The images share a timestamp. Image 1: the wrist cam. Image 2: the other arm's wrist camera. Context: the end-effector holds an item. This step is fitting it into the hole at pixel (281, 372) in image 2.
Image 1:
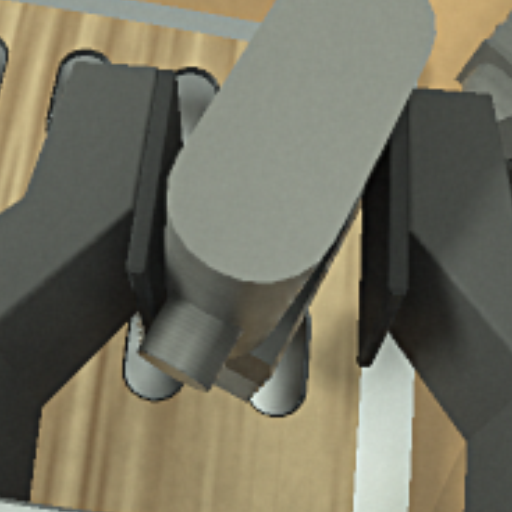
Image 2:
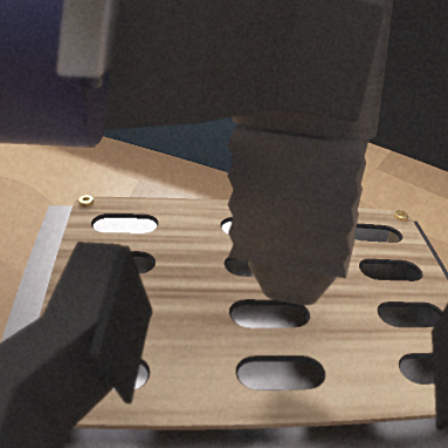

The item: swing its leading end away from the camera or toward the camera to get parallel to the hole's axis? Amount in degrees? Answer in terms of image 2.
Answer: 3° away

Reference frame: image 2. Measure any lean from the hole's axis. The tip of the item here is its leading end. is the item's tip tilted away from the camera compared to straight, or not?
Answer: no

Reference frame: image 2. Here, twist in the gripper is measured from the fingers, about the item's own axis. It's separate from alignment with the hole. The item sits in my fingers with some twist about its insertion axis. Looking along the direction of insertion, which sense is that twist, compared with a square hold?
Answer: Clockwise

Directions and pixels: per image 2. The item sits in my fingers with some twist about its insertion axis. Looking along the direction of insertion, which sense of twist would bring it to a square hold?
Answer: Counterclockwise

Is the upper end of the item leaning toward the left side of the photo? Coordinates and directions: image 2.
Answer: Yes

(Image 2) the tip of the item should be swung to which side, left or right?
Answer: left

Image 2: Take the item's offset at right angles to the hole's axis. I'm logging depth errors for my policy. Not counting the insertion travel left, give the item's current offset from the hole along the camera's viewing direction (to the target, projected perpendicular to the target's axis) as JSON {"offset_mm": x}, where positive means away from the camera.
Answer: {"offset_mm": 13.5}

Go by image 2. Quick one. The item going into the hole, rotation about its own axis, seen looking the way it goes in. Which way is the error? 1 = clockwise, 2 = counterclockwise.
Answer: 1

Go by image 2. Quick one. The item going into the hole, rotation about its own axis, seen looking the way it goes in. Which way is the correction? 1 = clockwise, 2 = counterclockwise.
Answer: 2
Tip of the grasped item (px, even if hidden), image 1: (230, 312)
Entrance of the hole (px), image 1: (278, 353)
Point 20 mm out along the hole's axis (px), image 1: (302, 329)
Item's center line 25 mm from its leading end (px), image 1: (241, 281)
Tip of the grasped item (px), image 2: (290, 294)
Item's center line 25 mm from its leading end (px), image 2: (296, 218)
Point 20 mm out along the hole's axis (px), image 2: (292, 324)
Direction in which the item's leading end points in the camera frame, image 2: [-0.05, 0.79, 0.61]
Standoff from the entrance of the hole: 18.4 mm
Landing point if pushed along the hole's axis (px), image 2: (280, 338)
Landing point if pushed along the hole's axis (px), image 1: (215, 336)
